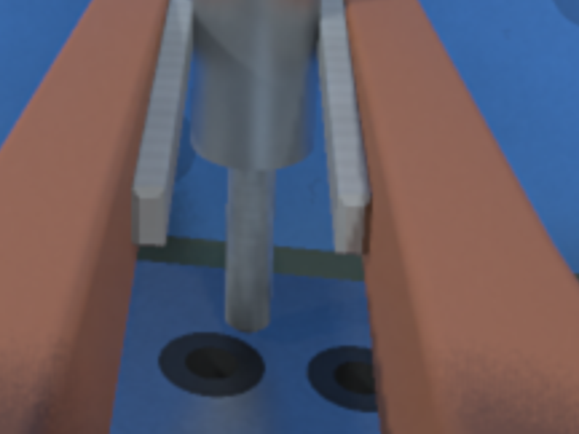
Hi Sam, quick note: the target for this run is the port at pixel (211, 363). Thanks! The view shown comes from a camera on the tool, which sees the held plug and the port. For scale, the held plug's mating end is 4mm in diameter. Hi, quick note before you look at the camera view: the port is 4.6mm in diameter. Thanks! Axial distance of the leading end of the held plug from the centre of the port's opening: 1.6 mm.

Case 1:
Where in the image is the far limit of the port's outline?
(213, 347)
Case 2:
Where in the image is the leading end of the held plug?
(247, 323)
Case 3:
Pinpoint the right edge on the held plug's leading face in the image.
(263, 324)
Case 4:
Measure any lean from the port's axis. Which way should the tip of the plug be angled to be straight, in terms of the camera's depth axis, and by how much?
Toward the camera, 2.1°
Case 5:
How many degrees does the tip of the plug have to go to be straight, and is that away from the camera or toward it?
2.1°, toward the camera
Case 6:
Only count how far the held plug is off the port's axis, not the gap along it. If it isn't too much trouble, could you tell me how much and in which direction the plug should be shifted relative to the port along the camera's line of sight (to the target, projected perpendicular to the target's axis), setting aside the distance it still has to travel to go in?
4.1 mm toward the camera
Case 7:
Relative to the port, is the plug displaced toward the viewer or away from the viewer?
Away from the viewer
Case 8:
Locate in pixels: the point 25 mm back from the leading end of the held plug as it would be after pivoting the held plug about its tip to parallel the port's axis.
(271, 59)
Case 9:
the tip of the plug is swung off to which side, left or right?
right
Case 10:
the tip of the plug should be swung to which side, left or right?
left
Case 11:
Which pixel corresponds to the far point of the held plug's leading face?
(248, 314)
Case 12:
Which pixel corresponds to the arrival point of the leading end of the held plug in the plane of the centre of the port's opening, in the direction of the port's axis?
(246, 339)
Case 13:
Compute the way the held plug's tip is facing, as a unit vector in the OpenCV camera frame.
[0.00, 0.94, 0.35]
